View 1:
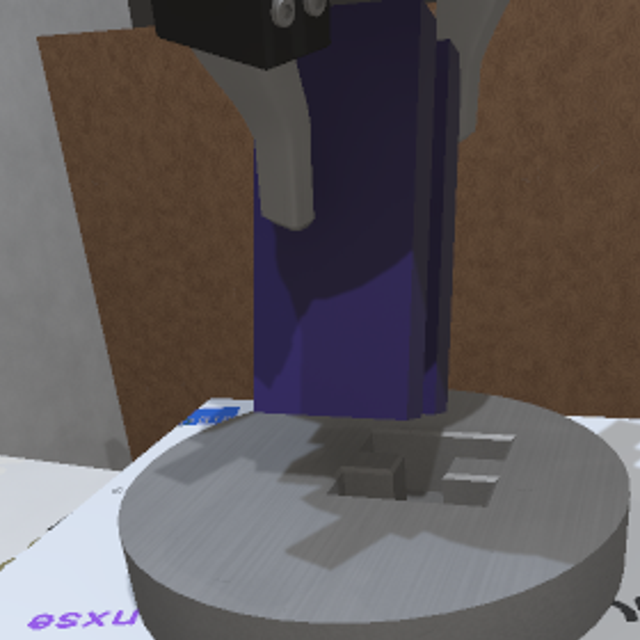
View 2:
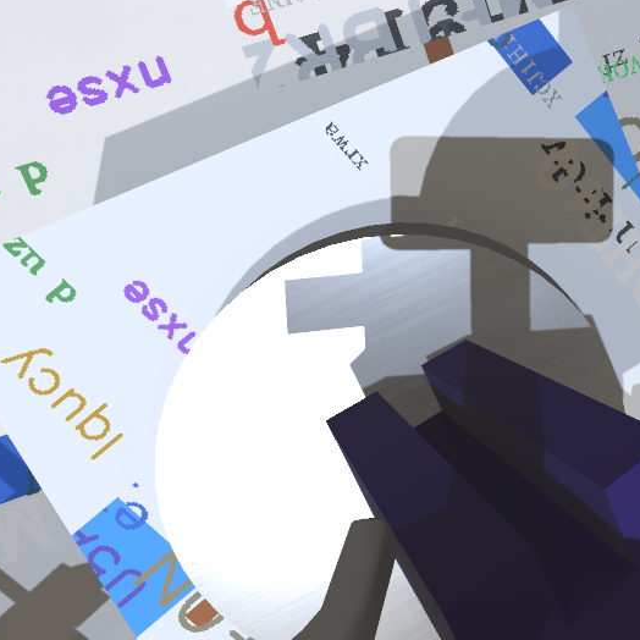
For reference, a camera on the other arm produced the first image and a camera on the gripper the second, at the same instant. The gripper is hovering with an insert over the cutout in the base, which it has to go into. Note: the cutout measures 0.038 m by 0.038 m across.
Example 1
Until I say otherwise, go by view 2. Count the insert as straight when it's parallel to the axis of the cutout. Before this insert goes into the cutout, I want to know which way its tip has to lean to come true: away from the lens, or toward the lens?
Toward the lens
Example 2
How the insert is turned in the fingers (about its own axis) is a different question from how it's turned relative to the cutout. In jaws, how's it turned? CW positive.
-25°
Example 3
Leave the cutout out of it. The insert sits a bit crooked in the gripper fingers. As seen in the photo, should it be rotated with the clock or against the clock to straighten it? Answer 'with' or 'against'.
with
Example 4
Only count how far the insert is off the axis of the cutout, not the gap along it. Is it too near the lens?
Yes
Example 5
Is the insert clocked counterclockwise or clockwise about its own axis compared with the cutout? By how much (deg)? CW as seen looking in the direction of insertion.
Clockwise, 1°
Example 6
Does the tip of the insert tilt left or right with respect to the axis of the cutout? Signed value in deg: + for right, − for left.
-17
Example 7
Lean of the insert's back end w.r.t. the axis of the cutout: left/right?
Right
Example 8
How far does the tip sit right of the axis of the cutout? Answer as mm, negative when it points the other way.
-5.6
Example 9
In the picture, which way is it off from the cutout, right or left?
left
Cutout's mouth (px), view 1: (422, 463)
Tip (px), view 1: (355, 412)
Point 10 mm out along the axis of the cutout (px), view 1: (420, 425)
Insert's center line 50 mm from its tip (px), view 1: (360, 199)
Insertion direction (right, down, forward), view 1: [0.06, 0.87, 0.49]
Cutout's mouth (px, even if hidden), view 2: (453, 477)
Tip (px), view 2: (430, 444)
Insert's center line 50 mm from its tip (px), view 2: (513, 526)
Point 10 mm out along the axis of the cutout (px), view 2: (454, 497)
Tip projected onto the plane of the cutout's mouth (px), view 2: (430, 422)
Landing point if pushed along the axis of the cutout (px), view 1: (359, 457)
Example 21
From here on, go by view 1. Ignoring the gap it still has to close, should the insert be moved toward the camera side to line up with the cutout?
Yes
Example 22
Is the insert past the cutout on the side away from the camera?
Yes
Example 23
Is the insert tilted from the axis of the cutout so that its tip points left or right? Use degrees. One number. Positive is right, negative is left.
-6
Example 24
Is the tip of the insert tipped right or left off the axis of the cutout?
Left
